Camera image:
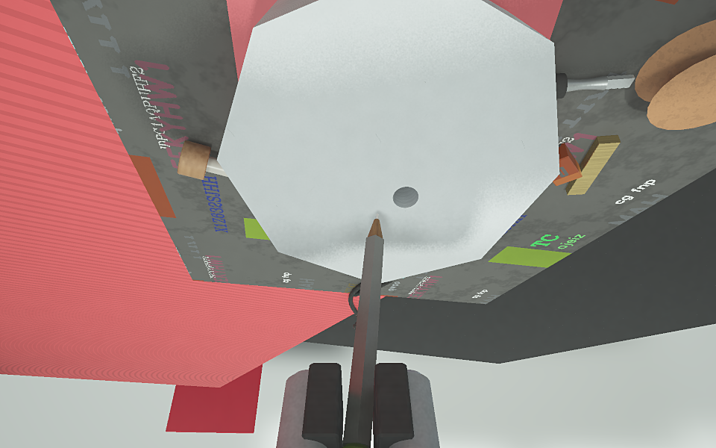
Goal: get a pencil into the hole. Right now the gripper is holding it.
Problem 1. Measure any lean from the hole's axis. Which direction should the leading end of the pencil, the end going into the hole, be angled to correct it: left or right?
left
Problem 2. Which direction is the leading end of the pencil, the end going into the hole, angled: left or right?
right
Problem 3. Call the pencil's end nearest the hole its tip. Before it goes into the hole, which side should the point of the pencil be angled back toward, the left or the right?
It should be angled back toward the left.
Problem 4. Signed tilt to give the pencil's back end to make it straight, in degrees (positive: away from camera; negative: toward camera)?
-2°
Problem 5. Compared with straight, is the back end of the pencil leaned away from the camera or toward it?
Away from the camera
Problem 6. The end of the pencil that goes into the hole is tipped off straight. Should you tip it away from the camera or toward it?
away
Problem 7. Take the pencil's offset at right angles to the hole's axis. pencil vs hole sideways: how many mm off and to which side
11.6 mm, left
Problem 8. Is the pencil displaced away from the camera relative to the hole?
Yes
